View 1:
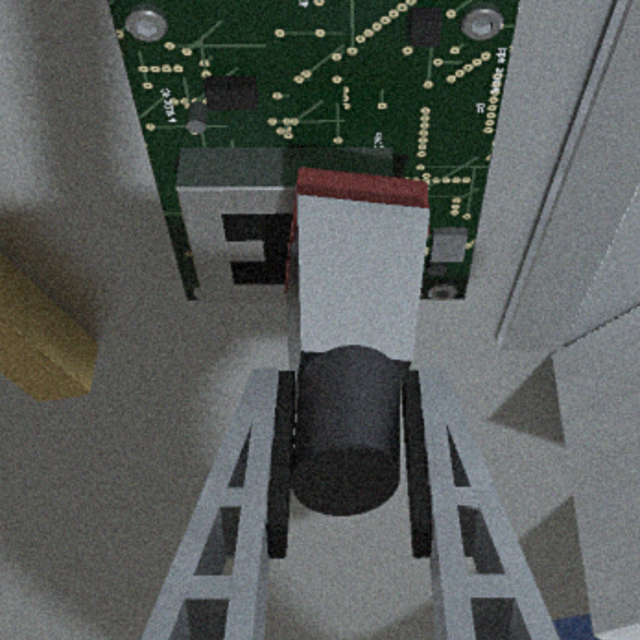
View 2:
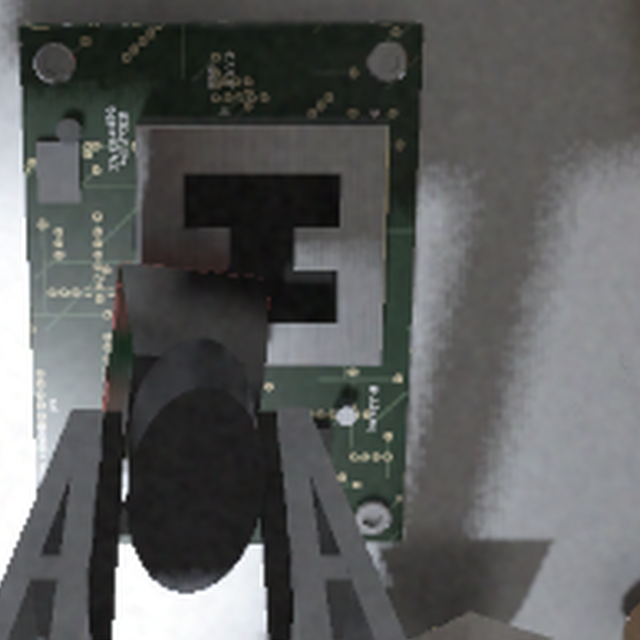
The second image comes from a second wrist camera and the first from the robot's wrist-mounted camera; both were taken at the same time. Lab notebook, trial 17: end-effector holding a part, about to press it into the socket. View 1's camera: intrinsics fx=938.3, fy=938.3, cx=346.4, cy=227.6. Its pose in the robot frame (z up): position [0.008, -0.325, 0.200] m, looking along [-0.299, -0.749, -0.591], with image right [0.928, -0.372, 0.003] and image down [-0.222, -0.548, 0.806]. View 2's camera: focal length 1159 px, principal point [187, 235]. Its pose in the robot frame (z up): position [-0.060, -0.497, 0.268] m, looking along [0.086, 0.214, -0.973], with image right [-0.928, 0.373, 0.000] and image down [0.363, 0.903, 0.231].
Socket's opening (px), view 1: [290, 251]
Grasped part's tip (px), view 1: [355, 212]
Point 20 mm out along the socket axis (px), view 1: [286, 345]
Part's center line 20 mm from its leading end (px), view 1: [351, 308]
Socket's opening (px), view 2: [261, 249]
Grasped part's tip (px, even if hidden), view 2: [181, 334]
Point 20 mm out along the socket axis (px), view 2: [270, 286]
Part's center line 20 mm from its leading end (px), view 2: [186, 387]
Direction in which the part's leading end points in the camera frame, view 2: [-0.04, -0.27, 0.96]
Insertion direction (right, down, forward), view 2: [0.00, -0.23, 0.97]
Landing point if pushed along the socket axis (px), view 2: [181, 332]
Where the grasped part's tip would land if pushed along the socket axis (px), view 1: [355, 208]
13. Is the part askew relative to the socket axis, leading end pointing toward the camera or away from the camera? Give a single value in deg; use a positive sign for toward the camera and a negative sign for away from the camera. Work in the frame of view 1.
-2
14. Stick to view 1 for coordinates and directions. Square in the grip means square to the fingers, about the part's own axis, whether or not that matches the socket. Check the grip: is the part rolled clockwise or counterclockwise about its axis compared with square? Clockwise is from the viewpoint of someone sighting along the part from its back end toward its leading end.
Clockwise
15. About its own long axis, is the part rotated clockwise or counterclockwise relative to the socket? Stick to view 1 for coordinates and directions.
Clockwise
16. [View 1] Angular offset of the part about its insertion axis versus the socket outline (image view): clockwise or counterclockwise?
clockwise
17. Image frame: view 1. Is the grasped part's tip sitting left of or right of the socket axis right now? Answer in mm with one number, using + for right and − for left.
11.5
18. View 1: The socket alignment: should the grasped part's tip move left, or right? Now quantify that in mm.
Left, 11.5 mm
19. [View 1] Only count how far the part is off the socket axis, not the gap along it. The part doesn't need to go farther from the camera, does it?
Yes, it does.
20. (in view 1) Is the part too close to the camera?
Yes.
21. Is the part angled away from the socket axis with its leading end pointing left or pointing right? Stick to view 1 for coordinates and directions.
Right
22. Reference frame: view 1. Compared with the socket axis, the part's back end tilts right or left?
Left
